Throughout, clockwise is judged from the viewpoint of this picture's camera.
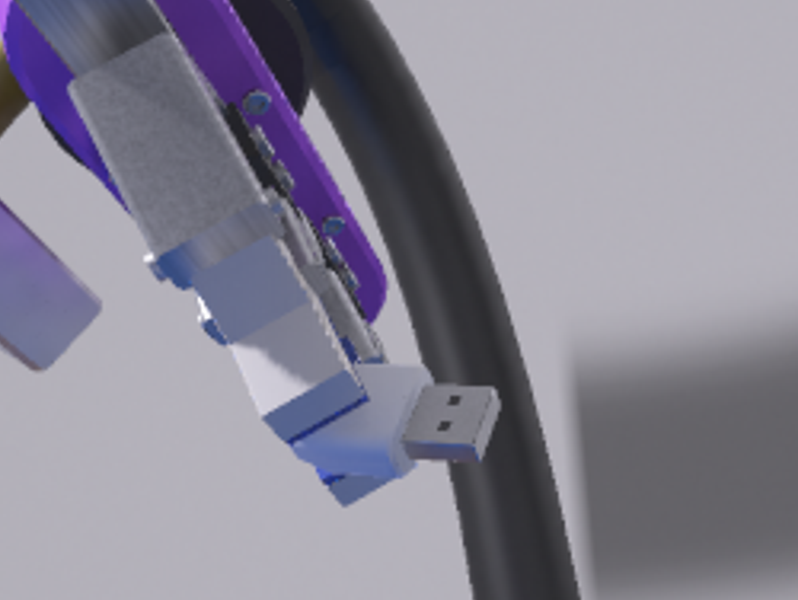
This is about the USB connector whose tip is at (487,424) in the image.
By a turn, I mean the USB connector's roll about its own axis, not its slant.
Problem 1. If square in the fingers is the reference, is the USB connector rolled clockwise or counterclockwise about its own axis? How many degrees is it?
11 degrees clockwise
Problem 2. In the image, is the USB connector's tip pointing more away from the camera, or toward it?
toward
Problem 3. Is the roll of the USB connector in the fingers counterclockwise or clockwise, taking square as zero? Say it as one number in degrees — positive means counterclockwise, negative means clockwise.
-11
